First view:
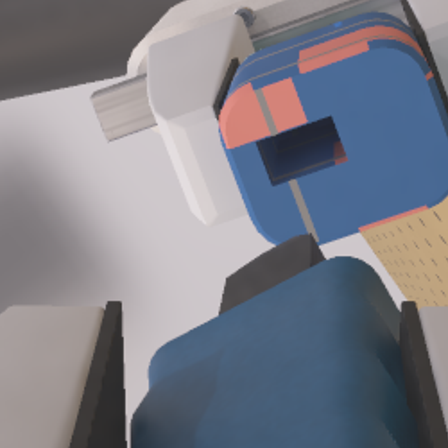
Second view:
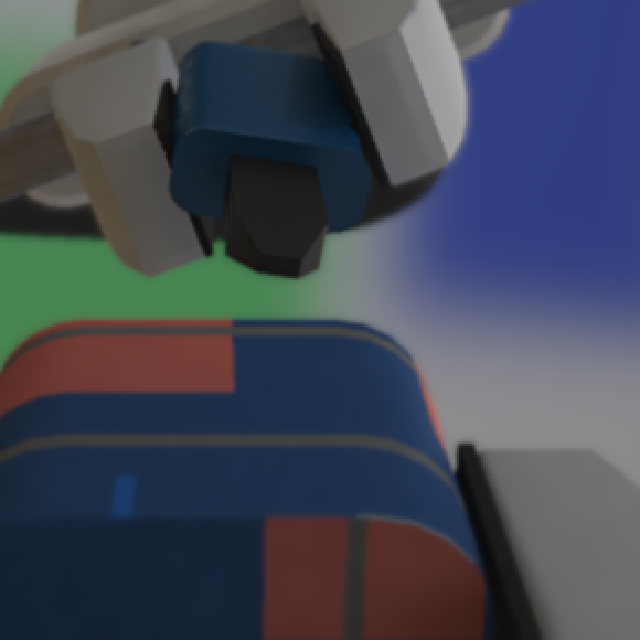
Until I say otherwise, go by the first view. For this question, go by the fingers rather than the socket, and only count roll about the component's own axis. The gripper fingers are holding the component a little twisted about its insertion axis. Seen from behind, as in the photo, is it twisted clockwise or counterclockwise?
Counterclockwise
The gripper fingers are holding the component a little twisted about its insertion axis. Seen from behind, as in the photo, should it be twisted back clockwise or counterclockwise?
Clockwise
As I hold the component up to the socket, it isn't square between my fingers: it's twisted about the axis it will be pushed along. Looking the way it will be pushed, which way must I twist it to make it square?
Clockwise
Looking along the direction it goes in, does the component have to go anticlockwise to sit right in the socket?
No
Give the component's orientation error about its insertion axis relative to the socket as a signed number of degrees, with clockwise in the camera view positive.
-9.1°
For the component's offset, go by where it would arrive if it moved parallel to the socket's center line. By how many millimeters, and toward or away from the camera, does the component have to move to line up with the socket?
1.5 mm toward the camera.
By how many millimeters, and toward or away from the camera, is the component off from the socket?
1.5 mm away from the camera.
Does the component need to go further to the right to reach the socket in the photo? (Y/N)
Y
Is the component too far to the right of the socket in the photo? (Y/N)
N
